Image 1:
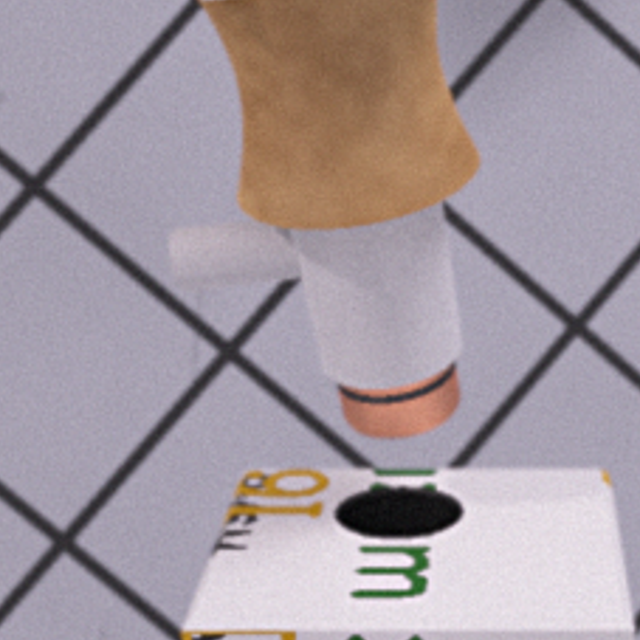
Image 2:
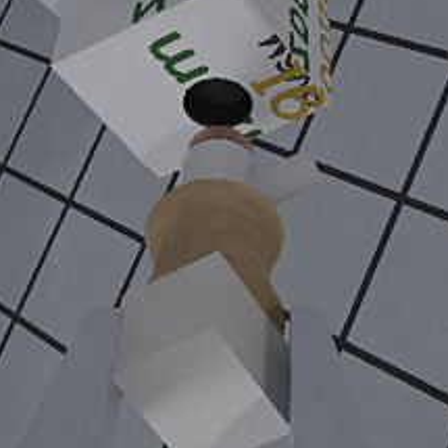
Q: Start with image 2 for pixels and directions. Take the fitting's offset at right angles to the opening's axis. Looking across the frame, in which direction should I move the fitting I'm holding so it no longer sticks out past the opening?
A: To the left.

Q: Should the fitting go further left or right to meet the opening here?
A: left

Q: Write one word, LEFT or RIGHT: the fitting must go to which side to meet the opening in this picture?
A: LEFT

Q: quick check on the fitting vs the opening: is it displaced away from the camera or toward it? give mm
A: away from the camera, 2.0 mm

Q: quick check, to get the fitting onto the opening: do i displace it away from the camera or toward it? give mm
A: toward the camera, 2.0 mm

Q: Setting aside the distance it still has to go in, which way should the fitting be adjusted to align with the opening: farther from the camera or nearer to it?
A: Nearer

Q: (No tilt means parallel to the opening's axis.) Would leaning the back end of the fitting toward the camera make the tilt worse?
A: Yes

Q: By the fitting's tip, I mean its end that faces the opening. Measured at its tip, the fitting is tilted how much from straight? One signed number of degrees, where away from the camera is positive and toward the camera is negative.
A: +12.9°

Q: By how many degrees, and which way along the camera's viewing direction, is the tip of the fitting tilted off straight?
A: 12.9° away from the camera
